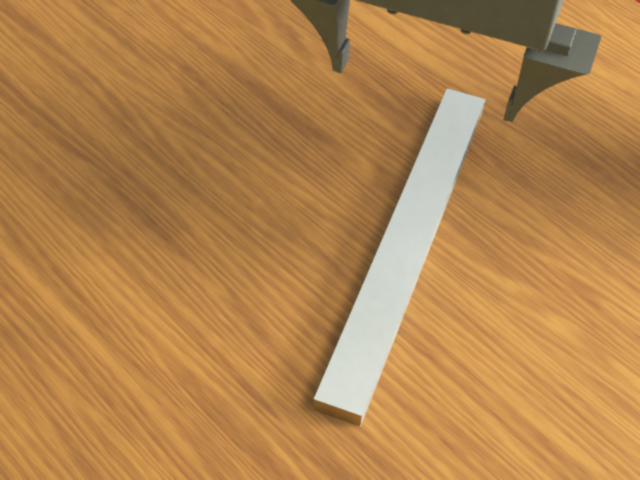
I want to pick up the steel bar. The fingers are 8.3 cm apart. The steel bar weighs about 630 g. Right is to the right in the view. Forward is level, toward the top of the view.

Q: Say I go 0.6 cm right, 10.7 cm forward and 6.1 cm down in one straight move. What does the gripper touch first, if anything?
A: Nothing
